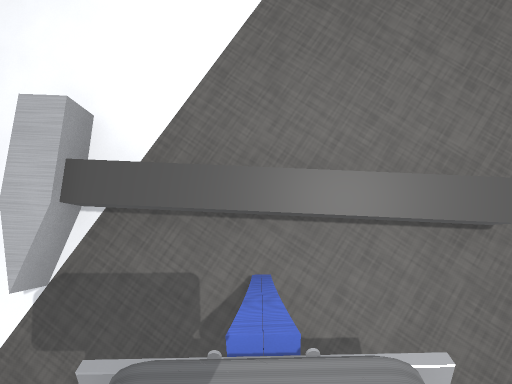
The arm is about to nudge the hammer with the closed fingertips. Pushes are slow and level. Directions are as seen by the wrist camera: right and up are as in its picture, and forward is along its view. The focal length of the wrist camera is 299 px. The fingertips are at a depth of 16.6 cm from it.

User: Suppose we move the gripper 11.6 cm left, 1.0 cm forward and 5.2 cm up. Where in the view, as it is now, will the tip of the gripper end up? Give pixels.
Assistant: (64, 184)

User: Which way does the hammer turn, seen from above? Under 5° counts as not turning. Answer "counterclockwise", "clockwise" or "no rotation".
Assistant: no rotation
